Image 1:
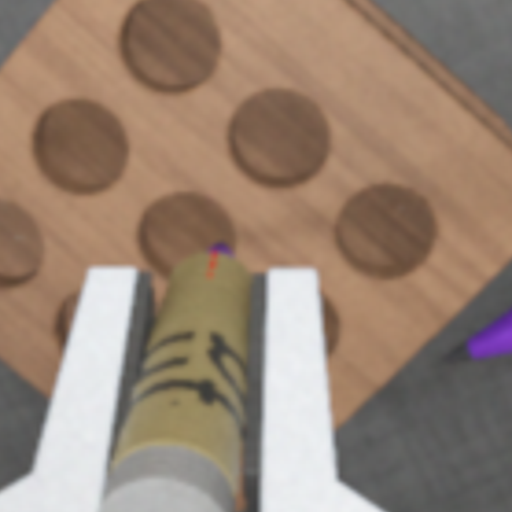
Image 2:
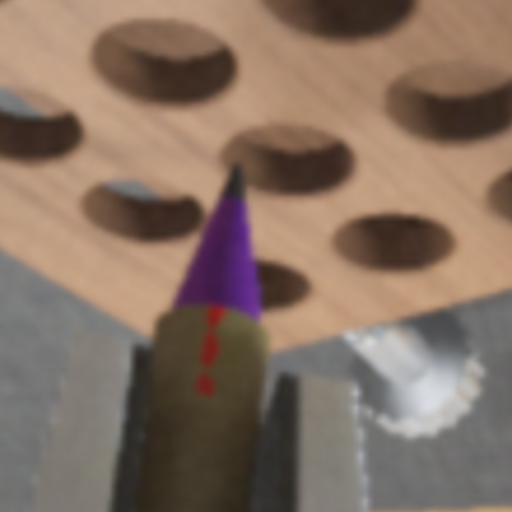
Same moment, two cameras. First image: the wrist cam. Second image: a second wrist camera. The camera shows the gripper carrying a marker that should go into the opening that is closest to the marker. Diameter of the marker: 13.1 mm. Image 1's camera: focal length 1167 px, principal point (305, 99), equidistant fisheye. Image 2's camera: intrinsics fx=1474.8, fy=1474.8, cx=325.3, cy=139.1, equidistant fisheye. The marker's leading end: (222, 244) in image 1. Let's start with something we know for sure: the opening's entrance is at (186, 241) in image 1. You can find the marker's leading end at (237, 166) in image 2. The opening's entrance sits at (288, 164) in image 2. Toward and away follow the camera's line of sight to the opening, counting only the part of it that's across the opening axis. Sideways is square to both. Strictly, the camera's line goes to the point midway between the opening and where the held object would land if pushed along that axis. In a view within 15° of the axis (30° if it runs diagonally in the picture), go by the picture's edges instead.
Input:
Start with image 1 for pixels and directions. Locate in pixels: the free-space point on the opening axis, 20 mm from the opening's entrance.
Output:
(166, 286)
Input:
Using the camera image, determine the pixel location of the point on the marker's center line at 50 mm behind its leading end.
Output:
(194, 379)
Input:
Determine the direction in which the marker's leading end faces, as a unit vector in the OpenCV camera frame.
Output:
[0.00, -0.21, 0.98]
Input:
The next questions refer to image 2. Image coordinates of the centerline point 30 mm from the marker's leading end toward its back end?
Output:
(202, 400)
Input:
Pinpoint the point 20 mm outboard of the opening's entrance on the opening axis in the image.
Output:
(278, 315)
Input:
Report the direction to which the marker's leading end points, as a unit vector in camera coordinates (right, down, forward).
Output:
[0.09, -0.83, 0.55]
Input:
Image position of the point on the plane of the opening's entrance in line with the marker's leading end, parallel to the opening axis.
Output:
(238, 156)
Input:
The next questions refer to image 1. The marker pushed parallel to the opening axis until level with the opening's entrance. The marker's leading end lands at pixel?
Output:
(223, 241)
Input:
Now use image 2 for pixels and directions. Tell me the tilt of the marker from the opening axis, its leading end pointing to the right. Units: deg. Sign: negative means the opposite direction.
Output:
3
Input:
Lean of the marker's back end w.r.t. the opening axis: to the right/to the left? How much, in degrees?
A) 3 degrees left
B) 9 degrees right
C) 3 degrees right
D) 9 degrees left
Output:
A
